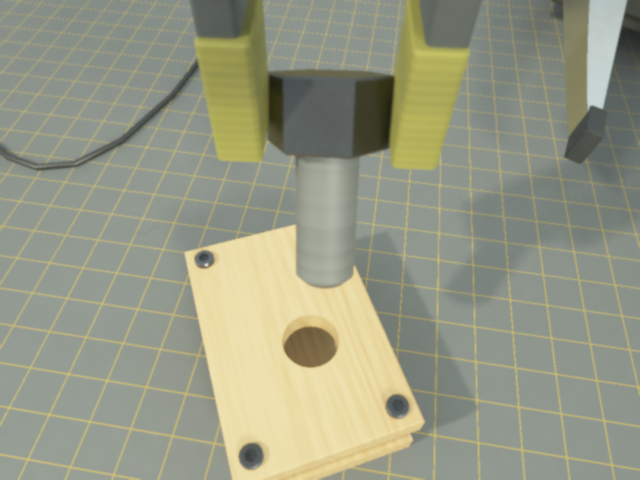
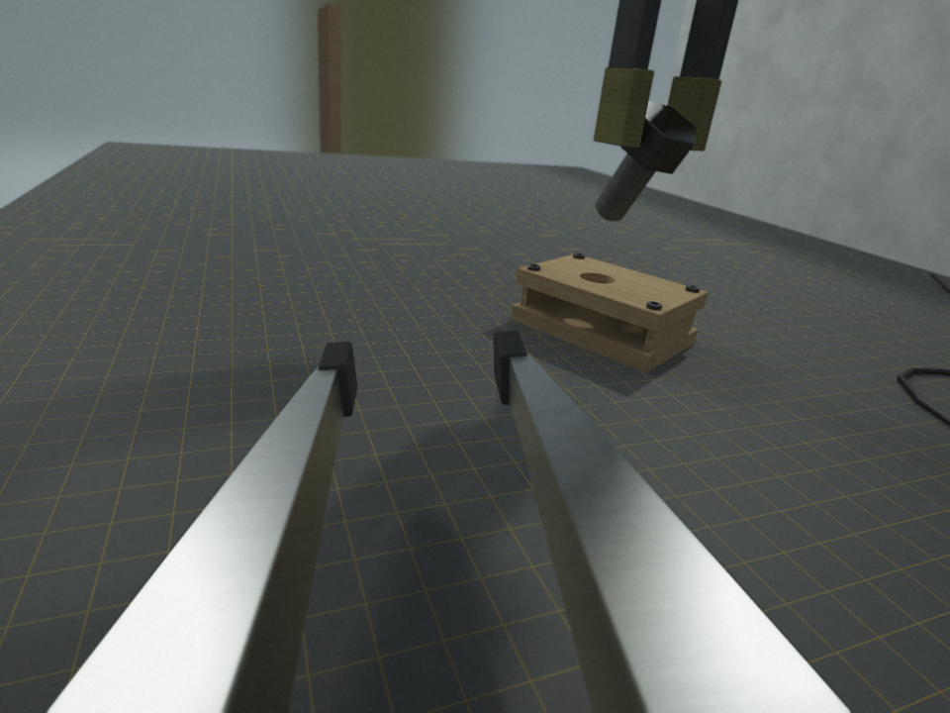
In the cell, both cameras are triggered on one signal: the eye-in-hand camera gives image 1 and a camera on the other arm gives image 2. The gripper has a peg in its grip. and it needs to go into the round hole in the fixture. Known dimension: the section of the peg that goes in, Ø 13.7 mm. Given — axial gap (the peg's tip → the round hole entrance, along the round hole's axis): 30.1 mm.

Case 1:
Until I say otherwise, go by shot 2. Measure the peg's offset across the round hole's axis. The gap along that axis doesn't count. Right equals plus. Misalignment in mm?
-1 mm

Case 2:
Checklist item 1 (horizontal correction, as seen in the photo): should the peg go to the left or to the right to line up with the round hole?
Right

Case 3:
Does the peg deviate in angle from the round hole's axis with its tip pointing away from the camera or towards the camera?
Away

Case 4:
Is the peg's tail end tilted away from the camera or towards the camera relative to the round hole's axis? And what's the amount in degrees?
24° towards

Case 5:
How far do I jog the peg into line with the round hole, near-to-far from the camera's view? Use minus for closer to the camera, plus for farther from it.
+3 mm

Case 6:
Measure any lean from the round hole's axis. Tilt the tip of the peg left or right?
Right
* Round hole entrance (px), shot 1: [310, 340]
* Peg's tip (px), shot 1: [324, 279]
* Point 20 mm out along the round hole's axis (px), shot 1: [311, 306]
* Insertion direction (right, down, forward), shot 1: [-0.02, 0.59, 0.81]
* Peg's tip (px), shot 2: [607, 213]
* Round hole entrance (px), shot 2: [597, 278]
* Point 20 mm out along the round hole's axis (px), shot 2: [605, 235]
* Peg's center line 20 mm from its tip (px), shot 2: [631, 176]
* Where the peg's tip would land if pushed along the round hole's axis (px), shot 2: [594, 279]
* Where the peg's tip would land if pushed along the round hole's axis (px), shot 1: [321, 335]
